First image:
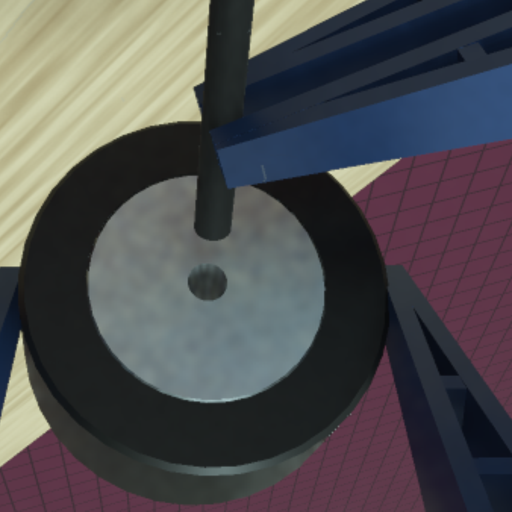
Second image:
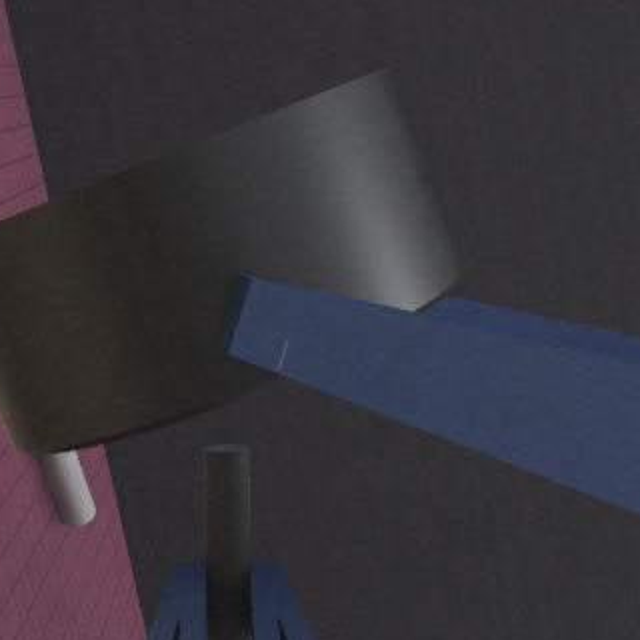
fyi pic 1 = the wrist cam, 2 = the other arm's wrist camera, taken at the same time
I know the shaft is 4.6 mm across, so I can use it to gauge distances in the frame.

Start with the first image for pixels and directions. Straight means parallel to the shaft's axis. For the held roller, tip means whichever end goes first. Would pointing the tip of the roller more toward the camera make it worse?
Yes
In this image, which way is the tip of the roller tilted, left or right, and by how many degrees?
Right, 5 degrees
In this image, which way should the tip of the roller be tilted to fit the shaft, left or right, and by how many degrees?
Left, 5 degrees
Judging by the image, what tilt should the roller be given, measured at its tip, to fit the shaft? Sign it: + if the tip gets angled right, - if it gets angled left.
-5°
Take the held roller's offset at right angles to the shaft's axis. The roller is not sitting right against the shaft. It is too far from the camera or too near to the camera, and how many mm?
Too near to the camera, by 1.1 mm.
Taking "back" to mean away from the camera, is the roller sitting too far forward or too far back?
too far forward
